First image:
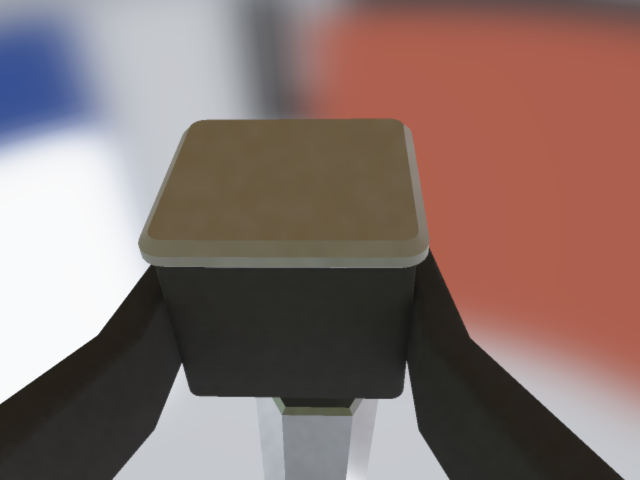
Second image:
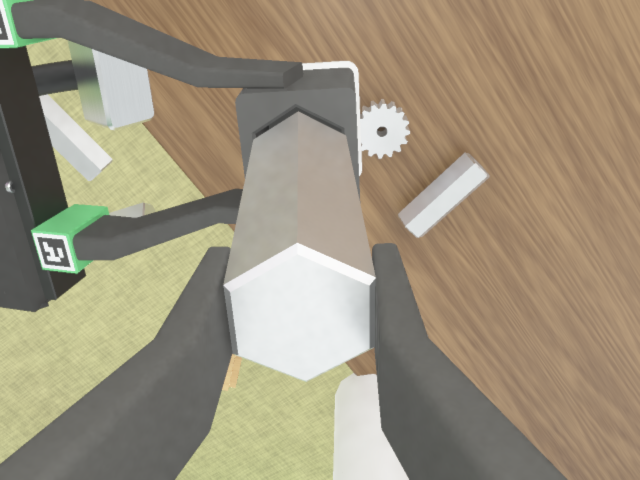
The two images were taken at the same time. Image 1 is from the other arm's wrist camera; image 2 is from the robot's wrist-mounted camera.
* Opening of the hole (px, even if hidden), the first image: (300, 323)
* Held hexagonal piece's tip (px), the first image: (318, 360)
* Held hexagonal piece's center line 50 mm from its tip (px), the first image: (315, 465)
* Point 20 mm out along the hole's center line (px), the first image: (304, 383)
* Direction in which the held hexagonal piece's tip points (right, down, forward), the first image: [0.02, -0.73, -0.68]
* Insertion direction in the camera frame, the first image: [-0.03, -0.77, -0.63]
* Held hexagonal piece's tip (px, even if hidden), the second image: (301, 160)
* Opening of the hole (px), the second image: (300, 156)
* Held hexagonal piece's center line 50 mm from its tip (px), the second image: (301, 249)
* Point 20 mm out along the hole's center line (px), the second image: (295, 179)
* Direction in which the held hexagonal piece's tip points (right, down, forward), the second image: [-0.03, -0.47, 0.88]
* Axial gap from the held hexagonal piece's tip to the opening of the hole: 13.6 mm
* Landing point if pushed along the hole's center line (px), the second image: (303, 146)
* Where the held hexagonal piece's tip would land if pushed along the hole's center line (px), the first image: (316, 318)

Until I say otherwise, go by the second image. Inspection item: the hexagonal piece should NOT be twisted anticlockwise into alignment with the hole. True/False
False

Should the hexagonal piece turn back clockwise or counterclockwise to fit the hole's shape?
counterclockwise

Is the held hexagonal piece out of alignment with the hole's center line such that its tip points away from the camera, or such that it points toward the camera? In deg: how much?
Toward, 2 degrees

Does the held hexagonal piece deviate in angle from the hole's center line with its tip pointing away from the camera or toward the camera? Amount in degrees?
Toward, 2 degrees

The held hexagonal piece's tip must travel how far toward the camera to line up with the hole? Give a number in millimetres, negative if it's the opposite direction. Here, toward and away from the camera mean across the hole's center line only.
-3.4

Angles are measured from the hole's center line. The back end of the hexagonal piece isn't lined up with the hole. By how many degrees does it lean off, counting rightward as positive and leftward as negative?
+4°

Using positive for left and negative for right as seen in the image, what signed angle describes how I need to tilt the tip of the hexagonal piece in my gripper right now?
-4°
